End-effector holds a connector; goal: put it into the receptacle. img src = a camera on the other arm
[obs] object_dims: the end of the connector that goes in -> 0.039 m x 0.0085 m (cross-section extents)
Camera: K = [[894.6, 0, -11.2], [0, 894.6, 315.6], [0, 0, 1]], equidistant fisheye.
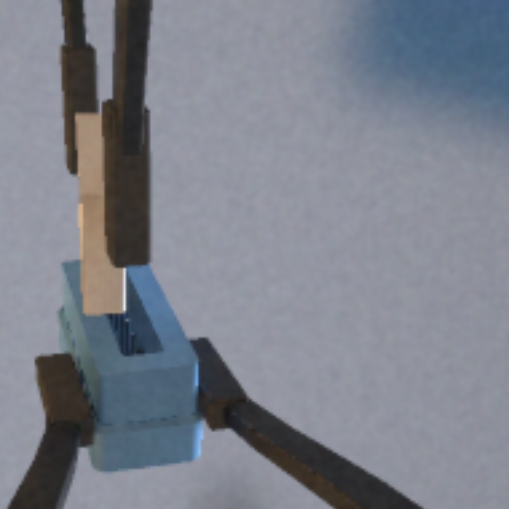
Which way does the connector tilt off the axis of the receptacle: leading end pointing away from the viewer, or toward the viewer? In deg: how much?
5 degrees away

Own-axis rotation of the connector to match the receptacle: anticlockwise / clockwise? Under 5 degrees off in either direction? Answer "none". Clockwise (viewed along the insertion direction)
Anticlockwise

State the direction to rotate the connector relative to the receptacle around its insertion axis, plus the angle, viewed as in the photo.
counterclockwise, 8°

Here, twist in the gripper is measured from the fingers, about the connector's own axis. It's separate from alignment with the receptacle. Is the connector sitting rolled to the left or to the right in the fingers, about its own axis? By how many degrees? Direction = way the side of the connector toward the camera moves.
8 degrees left

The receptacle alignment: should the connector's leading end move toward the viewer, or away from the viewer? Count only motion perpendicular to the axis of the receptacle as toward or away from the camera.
Toward

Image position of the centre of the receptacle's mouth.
(123, 307)

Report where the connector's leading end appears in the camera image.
(100, 264)

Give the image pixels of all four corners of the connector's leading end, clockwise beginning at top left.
(79, 222), (115, 221), (125, 314), (83, 315)

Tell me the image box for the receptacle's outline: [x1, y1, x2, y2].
[88, 266, 165, 356]

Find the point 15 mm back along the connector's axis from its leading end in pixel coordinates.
(100, 203)

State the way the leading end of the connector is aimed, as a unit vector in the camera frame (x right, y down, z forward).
[0.07, 0.83, 0.56]

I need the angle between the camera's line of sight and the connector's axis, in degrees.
59

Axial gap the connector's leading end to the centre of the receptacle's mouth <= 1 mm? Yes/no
No

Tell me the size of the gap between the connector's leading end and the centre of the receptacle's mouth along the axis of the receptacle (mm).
7.5

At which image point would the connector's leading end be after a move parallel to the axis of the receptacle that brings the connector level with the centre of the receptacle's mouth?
(101, 294)
